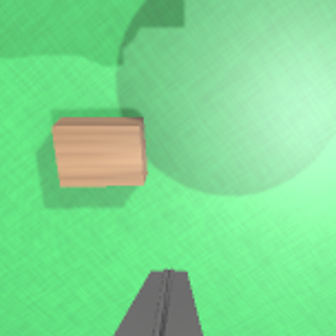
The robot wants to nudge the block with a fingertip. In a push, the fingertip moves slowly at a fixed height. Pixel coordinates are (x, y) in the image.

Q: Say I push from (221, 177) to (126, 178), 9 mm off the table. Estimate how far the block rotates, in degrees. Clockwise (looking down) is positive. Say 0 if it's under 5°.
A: 16
